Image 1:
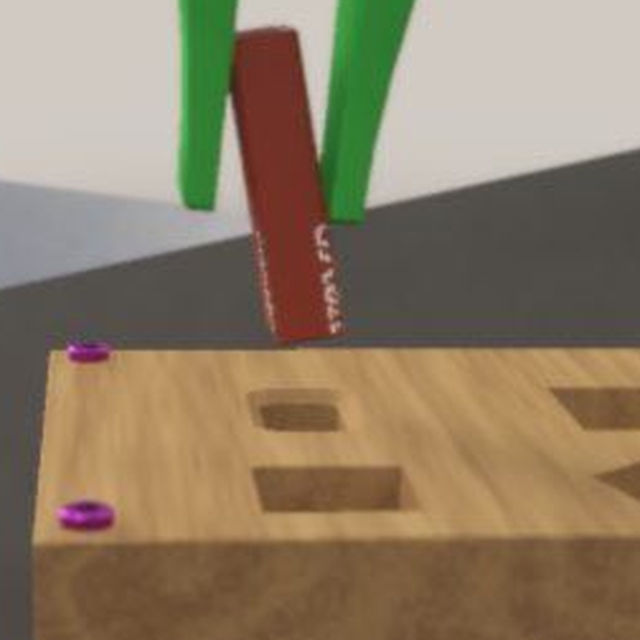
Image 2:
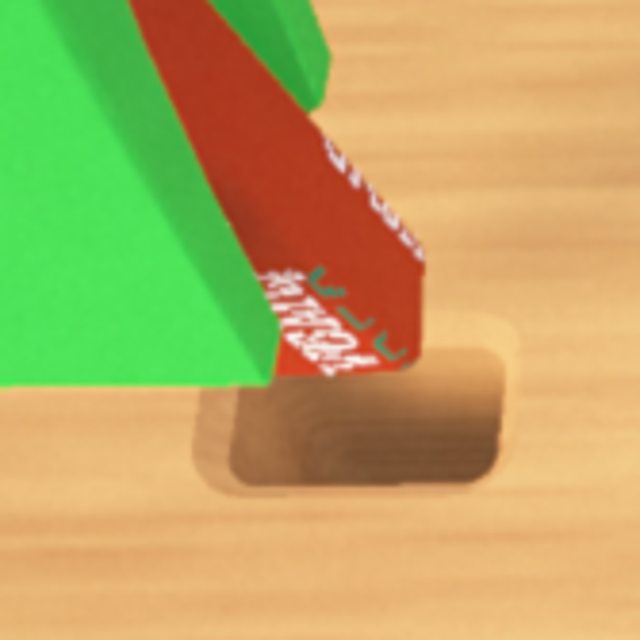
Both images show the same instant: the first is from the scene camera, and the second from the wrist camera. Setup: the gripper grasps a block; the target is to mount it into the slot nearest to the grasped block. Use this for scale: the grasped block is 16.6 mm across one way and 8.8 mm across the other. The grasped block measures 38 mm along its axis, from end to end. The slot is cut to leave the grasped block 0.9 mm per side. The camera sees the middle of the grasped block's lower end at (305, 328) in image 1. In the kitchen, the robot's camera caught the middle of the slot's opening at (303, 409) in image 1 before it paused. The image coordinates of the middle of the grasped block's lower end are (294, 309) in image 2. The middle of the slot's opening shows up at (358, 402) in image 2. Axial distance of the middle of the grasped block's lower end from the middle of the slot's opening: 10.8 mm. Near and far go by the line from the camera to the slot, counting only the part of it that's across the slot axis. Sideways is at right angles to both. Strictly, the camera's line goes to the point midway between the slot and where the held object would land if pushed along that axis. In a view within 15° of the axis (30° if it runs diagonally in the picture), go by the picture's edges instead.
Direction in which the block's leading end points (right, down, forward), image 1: [0.16, 0.96, 0.21]
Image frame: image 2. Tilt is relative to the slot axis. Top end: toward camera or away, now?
toward
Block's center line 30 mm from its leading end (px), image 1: (268, 97)
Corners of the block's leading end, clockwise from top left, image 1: (269, 322), (329, 312), (344, 335), (280, 346)
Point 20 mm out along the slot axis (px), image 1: (307, 257)
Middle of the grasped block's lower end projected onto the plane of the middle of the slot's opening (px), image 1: (304, 409)
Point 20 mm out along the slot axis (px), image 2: (223, 215)
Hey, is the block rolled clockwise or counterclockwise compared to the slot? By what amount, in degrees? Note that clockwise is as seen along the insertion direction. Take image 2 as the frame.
0°
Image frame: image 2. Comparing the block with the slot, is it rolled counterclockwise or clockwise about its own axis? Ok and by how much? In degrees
0°
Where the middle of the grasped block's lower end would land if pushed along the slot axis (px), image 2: (361, 402)
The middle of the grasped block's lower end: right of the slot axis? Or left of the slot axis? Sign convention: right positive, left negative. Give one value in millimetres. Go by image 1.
0.0
